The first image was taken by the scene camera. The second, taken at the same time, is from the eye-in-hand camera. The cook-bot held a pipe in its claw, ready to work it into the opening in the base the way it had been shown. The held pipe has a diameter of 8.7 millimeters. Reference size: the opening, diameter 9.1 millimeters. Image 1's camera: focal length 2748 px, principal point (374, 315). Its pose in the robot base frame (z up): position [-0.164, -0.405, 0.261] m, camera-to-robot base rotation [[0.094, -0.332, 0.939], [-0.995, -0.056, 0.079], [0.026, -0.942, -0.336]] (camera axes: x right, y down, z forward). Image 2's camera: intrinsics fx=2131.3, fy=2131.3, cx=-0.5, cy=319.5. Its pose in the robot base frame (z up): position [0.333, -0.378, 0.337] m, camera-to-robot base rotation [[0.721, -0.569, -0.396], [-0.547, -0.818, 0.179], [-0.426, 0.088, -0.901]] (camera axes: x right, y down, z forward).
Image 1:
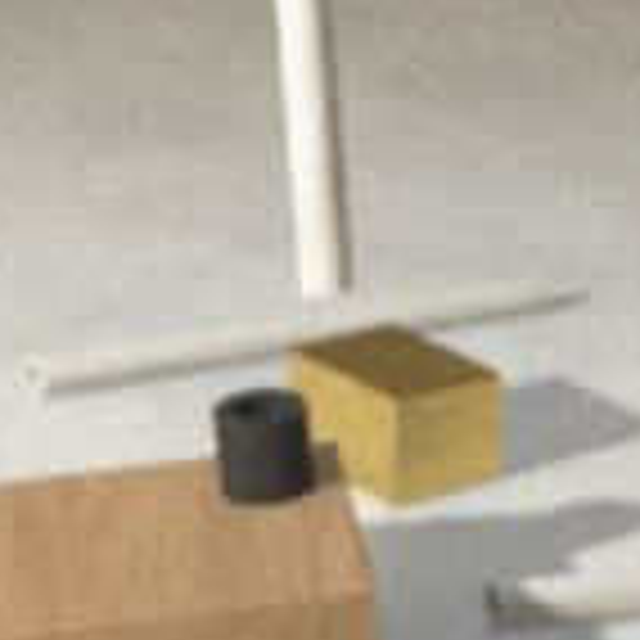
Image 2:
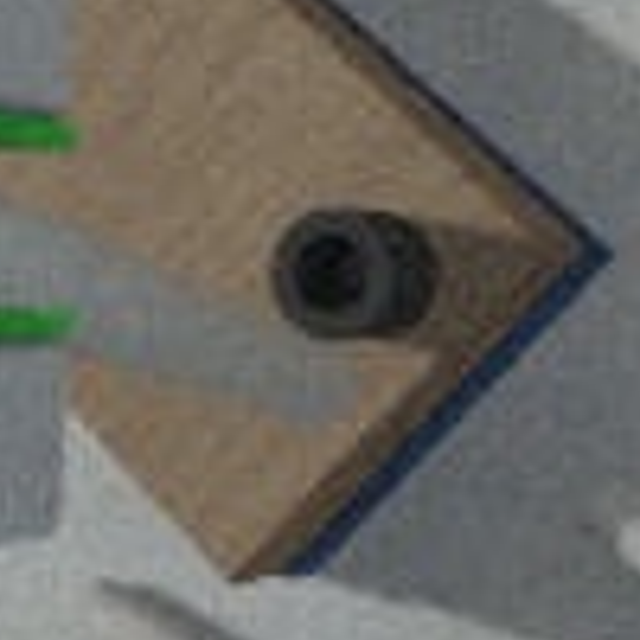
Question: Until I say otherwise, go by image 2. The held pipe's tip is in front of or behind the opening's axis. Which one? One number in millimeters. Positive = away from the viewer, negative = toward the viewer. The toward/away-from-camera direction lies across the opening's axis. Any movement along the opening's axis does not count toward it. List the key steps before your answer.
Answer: Image 2: tip at (315, 388), opening at (331, 274)
Image 1: tip at (328, 291), opening at (259, 405)
Let g be the gap along the axis, d the offset away from image 2's camera, and s the offset downward in image 2
s ≈ 13.0 mm
In image 2 it looks 1.3 mm out along the axis: 0.36 g + 0.93 d - 0.06 s = 1.3
In image 1 it looks 17.3 mm out along the axis: 0.93 g - 0.27 d - 0.25 s = 17.3
Solving: g = 20.4 mm, d = -5.7 mm
=> -5.7
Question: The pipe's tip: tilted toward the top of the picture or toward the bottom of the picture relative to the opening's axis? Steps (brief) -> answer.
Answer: Tip at (315, 388)
50 mm back along its center line: (192, 340)
If it were straight, that would be at (107, 408)
The difference has a component of 66.3 px toward the top of the picture
At about 11.29 px/mm, that's 66.3 / 11.29 = 5.9 mm
Its back end leans asin(5.9 / 50) = 7° that way, so its tip points toward the bottom of the picture
=> Down
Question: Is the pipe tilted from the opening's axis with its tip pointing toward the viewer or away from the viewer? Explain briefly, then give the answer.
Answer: Tip at (315, 388)
50 mm back along its center line: (192, 340)
If it were straight, that would be at (107, 408)
The difference has a component of 82.6 px toward the viewer
At about 10.16 px/mm, that's 82.6 / 10.16 = 8.1 mm
Its back end leans asin(8.1 / 50) = 9° that way, so its tip points away from the viewer
=> Away
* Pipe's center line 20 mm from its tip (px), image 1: (318, 170)
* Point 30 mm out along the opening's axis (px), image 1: (240, 237)
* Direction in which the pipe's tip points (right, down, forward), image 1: [0.08, 0.99, 0.15]
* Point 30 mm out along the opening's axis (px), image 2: (228, 271)
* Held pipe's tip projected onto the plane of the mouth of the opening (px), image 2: (380, 381)
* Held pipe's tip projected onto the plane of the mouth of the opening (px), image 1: (340, 406)
